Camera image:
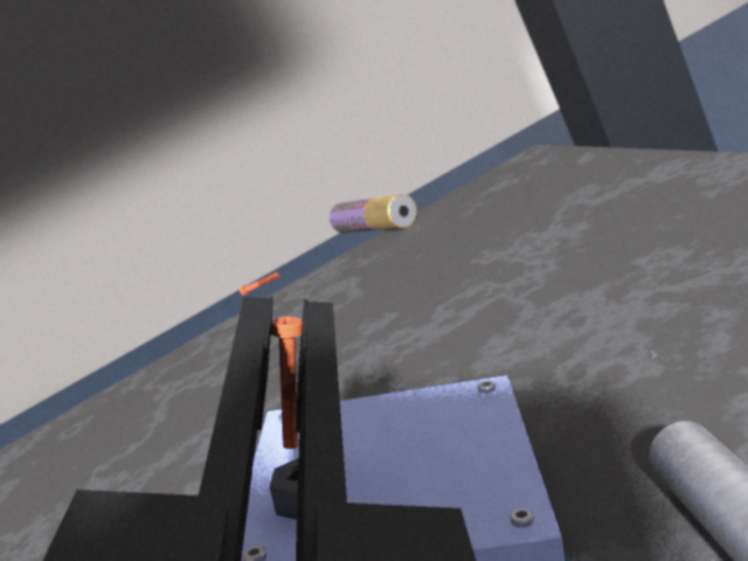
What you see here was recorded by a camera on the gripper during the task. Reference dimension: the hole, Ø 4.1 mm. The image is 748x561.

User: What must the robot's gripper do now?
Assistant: Swing the held piece's tail end 10 deg to the left and 3 deg nearer to the camera, pivoting on its tip. Shift the held piece 2 mm further from the camera. Then push it straight in.
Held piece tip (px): (290, 446)
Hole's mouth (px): (298, 472)
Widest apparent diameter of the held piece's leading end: 17 px
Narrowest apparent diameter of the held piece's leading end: 7 px
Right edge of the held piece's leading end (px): (298, 445)
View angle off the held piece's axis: 65 deg
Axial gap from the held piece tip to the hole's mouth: 7 mm
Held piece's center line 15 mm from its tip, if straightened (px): (273, 372)
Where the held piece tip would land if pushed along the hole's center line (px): (297, 478)
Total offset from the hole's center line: 2 mm
